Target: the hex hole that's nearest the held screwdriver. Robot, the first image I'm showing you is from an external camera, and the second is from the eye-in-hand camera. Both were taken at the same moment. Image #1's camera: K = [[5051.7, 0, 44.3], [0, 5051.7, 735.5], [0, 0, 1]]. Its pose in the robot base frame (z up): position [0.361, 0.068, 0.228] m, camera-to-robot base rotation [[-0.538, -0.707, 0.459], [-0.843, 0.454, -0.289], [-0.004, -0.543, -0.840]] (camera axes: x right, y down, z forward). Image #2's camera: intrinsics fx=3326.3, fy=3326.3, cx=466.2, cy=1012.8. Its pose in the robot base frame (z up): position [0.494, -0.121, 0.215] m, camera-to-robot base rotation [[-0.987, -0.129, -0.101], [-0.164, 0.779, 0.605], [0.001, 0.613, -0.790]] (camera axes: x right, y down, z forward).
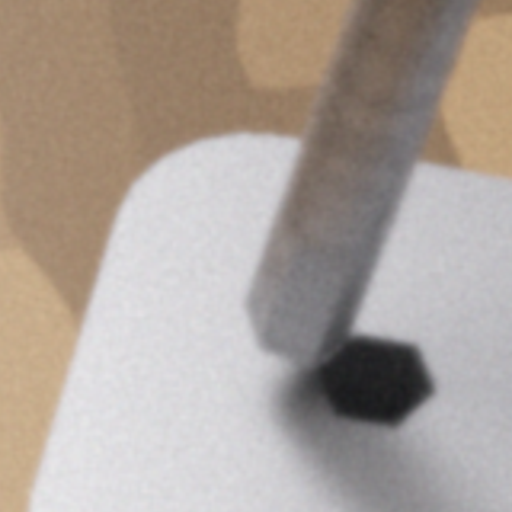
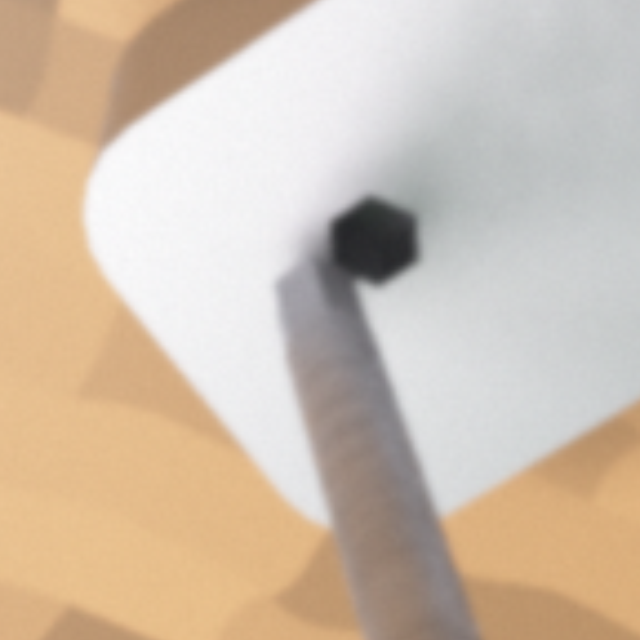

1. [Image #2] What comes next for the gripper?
Tilt the held screwdriver's rear end 8 deg to the left and 6 deg away from the viewer, pivoting on its tip. Move the held screwdriver 3.6 mm to the right and 2.7 mm toward the viewer. Then guide it straight in.
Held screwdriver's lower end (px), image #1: (294, 325)
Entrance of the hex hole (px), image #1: (376, 380)
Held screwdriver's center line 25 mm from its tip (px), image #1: (405, 24)
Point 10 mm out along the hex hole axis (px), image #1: (386, 259)
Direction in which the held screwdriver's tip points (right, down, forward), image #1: [-0.17, 0.50, 0.85]
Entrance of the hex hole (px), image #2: (374, 241)
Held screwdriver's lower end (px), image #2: (313, 297)
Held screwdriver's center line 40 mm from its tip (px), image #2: (396, 558)
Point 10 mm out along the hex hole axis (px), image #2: (370, 312)
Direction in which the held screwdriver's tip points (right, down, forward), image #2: [-0.15, -0.53, 0.84]
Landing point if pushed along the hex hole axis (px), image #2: (315, 276)
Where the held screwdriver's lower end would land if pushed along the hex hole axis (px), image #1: (292, 360)
